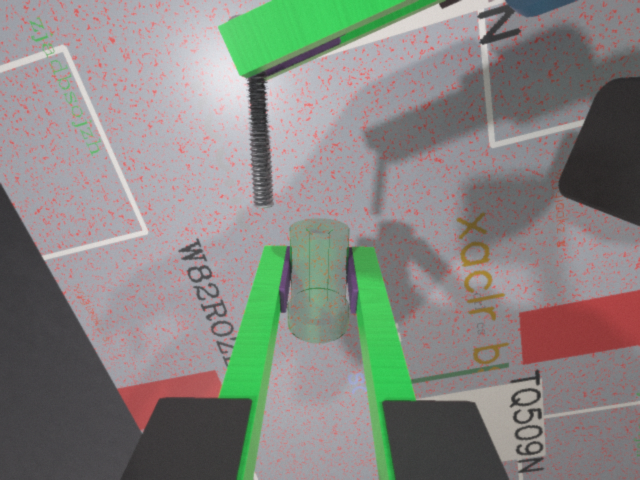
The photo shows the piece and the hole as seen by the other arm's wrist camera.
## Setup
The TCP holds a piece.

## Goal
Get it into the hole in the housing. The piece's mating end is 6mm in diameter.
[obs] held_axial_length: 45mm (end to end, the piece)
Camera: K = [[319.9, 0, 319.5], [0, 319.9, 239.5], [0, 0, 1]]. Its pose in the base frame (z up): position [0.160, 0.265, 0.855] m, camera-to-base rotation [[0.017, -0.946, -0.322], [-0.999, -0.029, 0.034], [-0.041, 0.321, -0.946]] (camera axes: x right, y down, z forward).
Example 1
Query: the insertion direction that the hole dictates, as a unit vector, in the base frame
[-1.00, 0.00, -0.08]
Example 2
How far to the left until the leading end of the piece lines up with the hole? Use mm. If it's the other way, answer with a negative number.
-16.8
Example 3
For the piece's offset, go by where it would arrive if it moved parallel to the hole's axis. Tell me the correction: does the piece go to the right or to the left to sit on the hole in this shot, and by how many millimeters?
To the right, 16.8 millimeters
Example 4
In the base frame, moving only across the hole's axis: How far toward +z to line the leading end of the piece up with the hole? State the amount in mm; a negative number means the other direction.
-9.0
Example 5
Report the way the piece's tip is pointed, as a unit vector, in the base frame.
[-1.00, 0.00, -0.08]
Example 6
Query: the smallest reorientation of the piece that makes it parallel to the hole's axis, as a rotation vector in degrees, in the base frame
[0, 0, 0]
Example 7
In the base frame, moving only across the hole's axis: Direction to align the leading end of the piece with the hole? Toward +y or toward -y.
-y
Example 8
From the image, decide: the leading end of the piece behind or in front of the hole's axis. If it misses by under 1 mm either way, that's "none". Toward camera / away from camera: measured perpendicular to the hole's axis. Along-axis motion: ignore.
in front
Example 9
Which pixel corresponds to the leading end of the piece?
(263, 205)
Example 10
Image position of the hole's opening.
(319, 228)
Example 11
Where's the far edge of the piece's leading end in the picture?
(264, 202)
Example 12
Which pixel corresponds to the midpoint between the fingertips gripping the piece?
(242, 61)
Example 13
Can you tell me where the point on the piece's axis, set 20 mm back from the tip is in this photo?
(259, 132)
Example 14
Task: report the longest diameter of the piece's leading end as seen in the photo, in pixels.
20 px
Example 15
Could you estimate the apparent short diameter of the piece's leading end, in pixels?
6 px
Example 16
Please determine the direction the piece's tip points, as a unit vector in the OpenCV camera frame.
[-0.01, 0.92, 0.39]
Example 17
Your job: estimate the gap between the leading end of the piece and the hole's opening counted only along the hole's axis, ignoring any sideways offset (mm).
10.0 mm
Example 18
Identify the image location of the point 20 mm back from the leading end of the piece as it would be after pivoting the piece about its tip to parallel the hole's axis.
(259, 132)
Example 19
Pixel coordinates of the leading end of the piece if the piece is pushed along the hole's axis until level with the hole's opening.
(265, 237)
